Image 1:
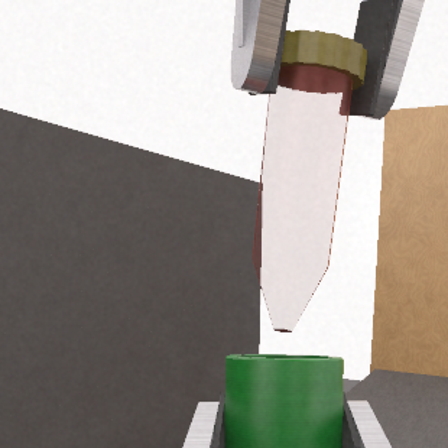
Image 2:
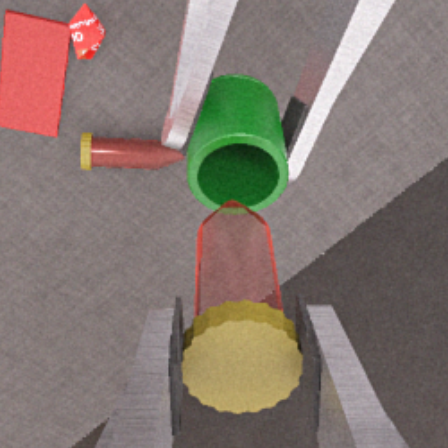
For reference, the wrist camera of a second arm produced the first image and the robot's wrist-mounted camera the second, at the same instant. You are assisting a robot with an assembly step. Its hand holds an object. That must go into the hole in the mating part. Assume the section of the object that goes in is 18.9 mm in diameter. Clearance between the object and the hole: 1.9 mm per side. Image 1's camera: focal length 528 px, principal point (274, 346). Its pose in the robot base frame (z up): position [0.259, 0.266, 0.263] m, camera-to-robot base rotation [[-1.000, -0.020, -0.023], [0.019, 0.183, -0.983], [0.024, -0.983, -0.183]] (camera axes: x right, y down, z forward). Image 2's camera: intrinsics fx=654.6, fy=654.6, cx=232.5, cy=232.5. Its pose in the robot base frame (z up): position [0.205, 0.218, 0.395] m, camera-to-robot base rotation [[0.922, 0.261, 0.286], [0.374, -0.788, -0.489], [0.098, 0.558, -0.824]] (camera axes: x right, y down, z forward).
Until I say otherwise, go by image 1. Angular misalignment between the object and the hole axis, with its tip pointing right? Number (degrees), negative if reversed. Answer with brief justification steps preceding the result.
Tip at (282, 330)
50 mm back along its center line: (307, 119)
If it were straight, that would be at (285, 129)
The difference has a component of 20.6 px right
At about 4.17 px/mm, that's 20.6 / 4.17 = 4.9 mm
Its back end leans asin(4.9 / 50) = 6° that way, so its tip points left
So: -6
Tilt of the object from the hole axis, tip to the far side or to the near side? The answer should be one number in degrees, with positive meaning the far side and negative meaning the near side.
+11
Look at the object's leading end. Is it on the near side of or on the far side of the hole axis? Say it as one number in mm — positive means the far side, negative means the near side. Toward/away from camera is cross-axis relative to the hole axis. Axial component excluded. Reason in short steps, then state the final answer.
Image 1: tip at (282, 330), hole at (284, 356)
Image 2: tip at (232, 207), hole at (238, 177)
Let g be the gap along the axis, d the offset away from image 1's camera, and s the offset to the right in image 1
s ≈ -0.6 mm
In image 1 it looks 6.5 mm out along the axis: 1.0 g + 0.04 d = 6.5
In image 2 it looks 8.2 mm out along the axis: 0.62 g + 0.69 d - 0.38 s = 8.2
Solving: g = 6.3 mm, d = 5.9 mm
So: +5.9
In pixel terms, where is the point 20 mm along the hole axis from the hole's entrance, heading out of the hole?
(285, 272)
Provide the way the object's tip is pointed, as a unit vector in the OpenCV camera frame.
[-0.11, 0.97, 0.21]
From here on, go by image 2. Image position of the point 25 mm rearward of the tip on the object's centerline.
(235, 256)
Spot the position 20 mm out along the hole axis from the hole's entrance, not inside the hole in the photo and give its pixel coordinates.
(242, 225)
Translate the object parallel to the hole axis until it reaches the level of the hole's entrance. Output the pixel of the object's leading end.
(231, 193)
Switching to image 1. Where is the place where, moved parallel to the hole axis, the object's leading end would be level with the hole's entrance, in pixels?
(282, 355)
